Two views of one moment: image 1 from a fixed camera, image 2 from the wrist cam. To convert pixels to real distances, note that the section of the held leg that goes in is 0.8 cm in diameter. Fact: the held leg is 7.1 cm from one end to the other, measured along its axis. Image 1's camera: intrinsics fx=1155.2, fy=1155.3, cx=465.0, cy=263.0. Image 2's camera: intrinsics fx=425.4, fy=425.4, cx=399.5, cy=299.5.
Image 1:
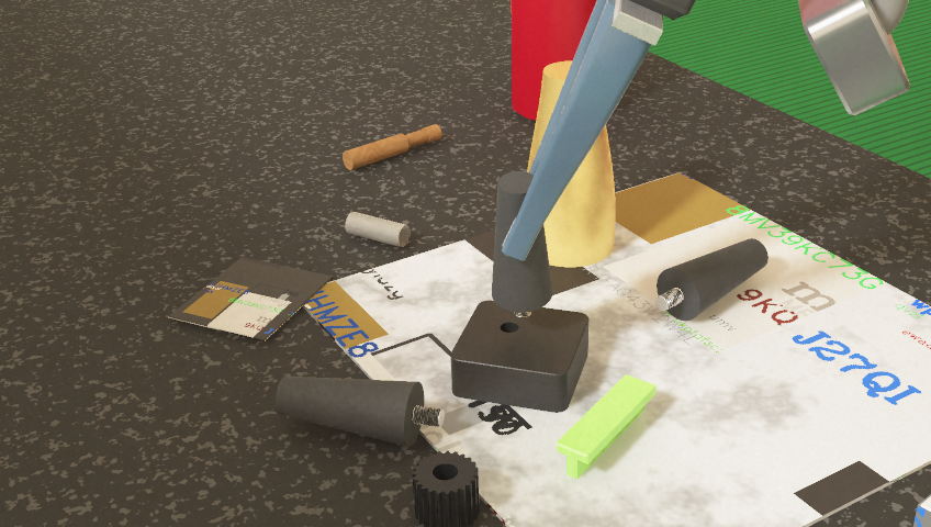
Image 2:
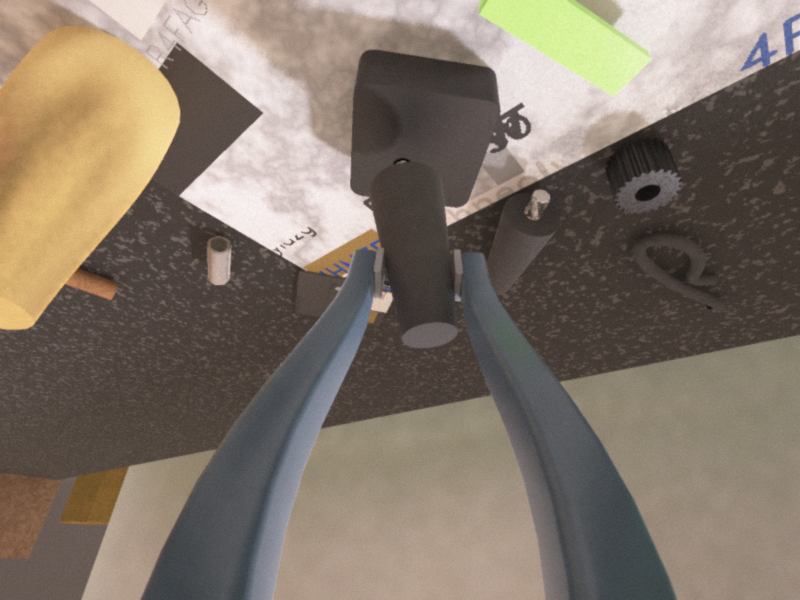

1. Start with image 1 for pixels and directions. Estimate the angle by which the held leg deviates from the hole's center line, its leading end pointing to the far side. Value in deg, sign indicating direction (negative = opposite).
+9
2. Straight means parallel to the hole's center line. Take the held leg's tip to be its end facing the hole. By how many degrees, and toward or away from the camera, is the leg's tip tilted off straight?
9 degrees, away from the camera.
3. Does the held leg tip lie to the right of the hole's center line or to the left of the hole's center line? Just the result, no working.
right
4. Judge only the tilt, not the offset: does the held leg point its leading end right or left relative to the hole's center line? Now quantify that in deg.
right, 1°
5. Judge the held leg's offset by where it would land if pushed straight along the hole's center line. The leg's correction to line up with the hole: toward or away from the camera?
Away
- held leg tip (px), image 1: (522, 312)
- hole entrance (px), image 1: (509, 327)
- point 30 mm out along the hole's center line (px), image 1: (508, 270)
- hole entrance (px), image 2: (402, 166)
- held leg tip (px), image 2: (402, 168)
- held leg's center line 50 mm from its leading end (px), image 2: (420, 276)
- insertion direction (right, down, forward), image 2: [0.05, -0.85, 0.52]
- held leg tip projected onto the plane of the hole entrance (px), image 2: (403, 153)
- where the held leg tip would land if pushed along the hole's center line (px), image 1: (523, 328)
